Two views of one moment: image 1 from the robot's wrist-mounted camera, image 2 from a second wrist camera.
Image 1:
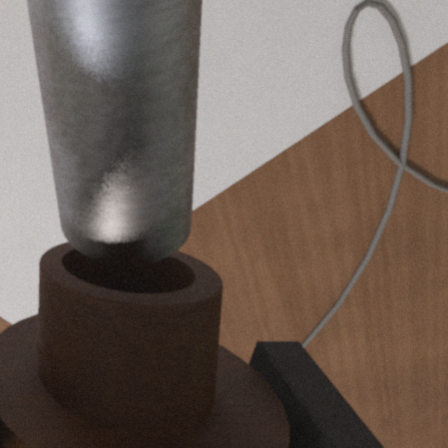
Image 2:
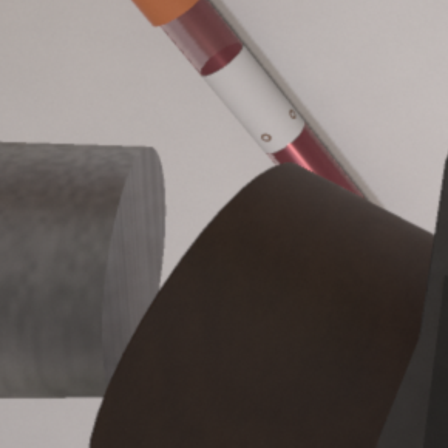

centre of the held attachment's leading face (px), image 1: (125, 265)
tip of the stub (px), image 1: (123, 218)
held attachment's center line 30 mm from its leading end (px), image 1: (118, 429)
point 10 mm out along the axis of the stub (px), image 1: (125, 260)
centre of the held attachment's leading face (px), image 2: (206, 315)
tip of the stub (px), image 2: (137, 267)
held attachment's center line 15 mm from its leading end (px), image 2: (362, 400)
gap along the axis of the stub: 6.5 mm
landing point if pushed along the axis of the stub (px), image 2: (125, 315)
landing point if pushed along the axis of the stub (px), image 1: (124, 237)
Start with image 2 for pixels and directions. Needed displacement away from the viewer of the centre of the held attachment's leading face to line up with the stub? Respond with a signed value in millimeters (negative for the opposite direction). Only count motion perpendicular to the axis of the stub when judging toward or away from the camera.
2.3
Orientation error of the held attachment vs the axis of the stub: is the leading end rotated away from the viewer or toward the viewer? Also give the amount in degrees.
away, 10°
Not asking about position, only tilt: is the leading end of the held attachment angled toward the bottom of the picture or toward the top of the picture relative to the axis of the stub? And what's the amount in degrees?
up, 25°
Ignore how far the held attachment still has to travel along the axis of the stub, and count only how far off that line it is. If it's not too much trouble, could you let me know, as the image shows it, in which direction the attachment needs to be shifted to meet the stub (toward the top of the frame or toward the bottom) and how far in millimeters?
Toward the top of the frame, 3.9 mm
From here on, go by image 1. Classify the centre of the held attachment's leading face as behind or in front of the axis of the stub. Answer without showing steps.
in front
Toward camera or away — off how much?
4.5 mm toward the camera.
